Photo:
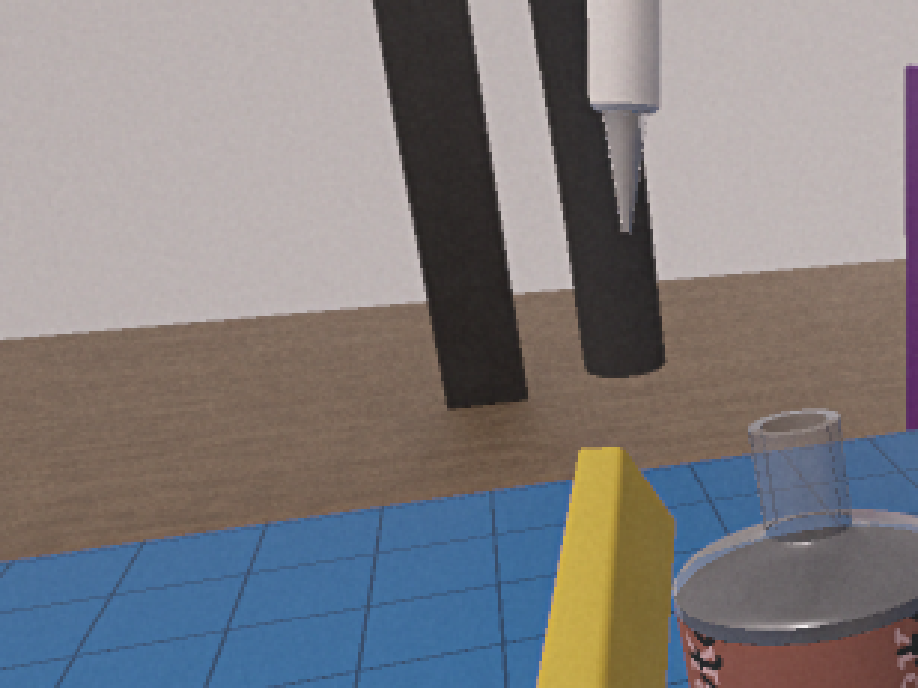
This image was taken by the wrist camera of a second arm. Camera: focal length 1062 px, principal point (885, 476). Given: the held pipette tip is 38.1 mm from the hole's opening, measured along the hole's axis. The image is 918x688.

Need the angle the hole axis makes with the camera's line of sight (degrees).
76°
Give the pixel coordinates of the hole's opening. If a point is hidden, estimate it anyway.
(793, 422)
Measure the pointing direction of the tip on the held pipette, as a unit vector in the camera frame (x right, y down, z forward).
[-0.05, 0.97, 0.25]
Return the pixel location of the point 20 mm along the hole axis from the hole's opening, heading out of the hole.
(778, 316)
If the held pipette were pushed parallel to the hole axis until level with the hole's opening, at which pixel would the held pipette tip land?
(666, 442)
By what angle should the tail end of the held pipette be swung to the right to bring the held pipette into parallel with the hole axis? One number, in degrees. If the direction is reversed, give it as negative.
-10
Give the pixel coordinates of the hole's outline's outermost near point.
(797, 430)
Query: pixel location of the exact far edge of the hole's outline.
(790, 414)
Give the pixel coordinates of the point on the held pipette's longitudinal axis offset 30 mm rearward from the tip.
(624, 48)
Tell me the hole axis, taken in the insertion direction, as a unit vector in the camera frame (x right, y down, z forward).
[0.12, 0.94, 0.31]
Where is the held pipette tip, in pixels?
(626, 232)
